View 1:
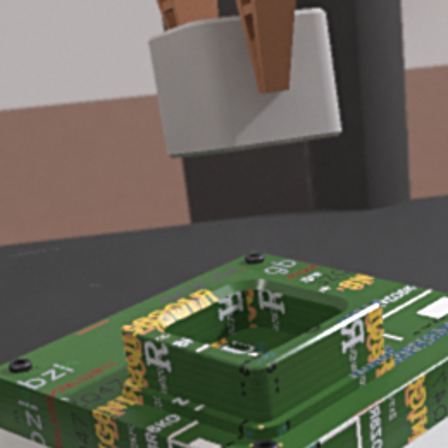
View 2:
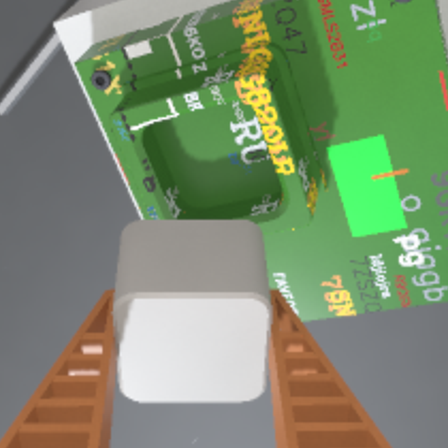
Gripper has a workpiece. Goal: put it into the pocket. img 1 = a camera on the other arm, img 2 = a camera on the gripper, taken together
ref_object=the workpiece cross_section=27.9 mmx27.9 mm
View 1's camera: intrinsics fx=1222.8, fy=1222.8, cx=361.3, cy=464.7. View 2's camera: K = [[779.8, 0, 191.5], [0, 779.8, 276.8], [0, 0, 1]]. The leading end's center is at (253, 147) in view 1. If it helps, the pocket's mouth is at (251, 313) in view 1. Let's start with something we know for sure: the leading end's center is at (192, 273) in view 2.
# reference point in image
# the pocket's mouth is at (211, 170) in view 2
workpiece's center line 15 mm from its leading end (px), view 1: (241, 66)
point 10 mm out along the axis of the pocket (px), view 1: (246, 267)
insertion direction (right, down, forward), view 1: [0.07, 0.87, 0.49]
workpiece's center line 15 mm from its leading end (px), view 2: (192, 323)
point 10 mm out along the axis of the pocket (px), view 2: (201, 192)
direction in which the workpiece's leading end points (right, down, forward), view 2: [0.00, -0.64, 0.77]
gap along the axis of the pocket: 32.2 mm
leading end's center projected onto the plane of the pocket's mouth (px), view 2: (223, 194)
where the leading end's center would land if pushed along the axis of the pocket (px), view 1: (270, 302)
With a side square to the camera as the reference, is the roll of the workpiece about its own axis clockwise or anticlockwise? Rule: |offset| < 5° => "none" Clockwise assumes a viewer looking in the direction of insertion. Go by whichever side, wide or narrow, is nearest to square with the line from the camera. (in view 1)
anticlockwise
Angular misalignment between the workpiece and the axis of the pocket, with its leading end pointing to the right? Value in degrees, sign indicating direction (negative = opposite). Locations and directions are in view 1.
3
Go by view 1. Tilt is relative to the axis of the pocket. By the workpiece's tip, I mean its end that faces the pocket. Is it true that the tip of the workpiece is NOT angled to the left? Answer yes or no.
yes
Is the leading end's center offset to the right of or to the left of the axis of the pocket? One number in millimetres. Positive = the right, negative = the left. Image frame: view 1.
4.1
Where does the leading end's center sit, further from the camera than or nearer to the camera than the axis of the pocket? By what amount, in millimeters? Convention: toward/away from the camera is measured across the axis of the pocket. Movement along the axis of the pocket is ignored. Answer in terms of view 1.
further, 5.4 mm
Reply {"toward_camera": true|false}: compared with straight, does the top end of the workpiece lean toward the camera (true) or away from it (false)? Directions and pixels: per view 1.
{"toward_camera": false}
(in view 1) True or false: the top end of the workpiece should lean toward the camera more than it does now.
True
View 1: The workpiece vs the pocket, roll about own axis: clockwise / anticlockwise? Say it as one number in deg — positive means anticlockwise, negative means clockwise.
-21
